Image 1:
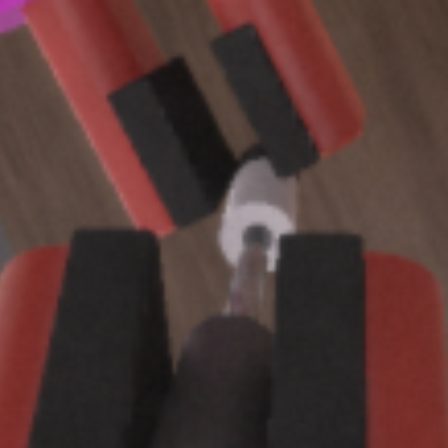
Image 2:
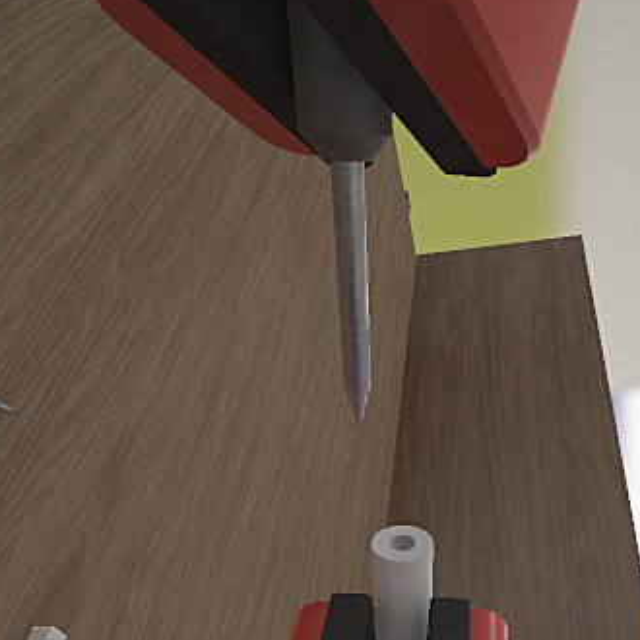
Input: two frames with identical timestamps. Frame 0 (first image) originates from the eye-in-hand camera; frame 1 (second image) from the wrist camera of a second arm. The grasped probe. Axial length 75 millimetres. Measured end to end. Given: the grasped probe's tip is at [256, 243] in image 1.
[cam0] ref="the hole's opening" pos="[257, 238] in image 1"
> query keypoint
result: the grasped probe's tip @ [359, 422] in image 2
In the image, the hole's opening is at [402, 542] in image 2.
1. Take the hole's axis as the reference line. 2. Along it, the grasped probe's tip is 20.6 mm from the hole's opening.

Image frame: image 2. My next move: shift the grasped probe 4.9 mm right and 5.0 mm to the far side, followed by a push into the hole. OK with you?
Yes. It's already straight, so go ahead.
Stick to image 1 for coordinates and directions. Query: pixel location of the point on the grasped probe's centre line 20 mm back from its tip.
[239, 325]
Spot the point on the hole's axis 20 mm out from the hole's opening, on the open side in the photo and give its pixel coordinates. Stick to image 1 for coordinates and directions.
[247, 305]
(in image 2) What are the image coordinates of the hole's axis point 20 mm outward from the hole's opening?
[400, 409]
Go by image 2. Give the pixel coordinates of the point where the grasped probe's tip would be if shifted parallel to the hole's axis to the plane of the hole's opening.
[367, 565]
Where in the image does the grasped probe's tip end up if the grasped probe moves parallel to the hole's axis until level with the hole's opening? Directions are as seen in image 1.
[266, 182]
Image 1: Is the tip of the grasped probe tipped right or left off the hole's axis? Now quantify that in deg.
1° right
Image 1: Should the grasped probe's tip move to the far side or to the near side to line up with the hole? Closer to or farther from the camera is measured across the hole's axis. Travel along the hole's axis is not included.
far side
